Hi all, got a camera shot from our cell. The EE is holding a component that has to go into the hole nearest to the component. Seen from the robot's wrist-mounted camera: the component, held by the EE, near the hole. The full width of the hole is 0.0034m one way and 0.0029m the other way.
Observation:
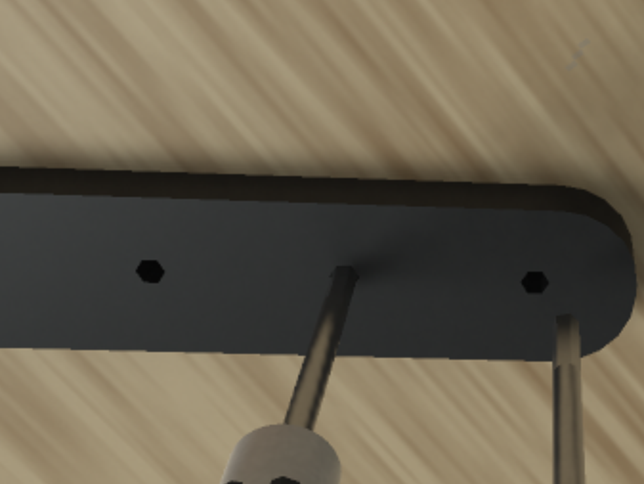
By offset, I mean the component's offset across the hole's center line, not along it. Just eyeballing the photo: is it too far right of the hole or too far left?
It's too far right.

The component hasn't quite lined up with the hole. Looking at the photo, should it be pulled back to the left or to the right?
It should be pulled back to the left.

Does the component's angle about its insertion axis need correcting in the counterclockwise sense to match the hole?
No.

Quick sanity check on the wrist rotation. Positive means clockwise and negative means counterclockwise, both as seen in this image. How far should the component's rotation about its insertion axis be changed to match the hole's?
14°
